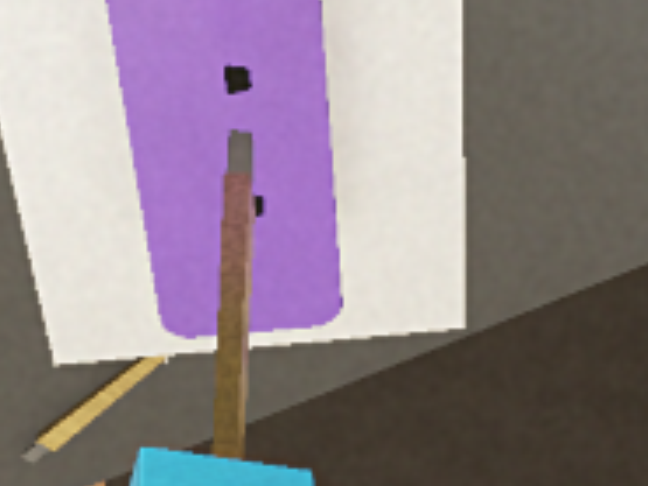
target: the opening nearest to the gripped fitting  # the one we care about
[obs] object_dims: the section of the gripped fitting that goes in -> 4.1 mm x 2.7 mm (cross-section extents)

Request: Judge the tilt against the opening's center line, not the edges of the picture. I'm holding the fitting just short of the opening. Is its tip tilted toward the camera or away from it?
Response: Toward the camera.
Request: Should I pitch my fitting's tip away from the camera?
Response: Yes.
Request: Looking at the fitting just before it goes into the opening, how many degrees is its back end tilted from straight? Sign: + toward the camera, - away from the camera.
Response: -4°
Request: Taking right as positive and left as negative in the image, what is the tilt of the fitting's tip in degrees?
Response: 5°
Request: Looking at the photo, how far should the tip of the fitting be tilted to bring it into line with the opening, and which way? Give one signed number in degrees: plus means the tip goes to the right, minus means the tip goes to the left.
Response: -5°
